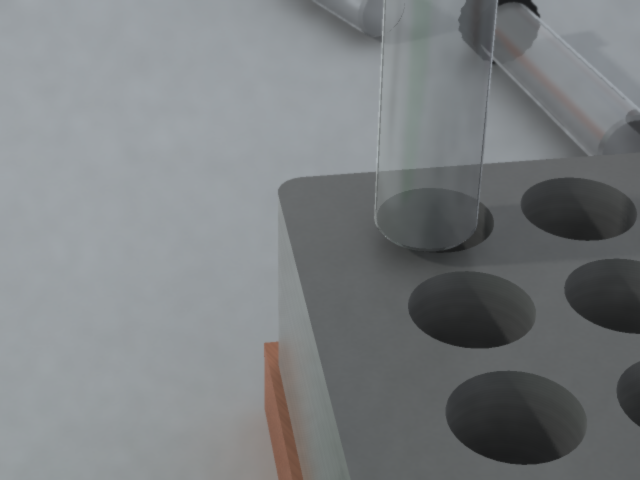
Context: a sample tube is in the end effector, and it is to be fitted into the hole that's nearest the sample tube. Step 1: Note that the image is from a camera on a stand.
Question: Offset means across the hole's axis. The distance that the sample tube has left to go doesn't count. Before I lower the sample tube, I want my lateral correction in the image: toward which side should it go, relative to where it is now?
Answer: The right.
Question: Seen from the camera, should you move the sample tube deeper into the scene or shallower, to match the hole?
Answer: Deeper
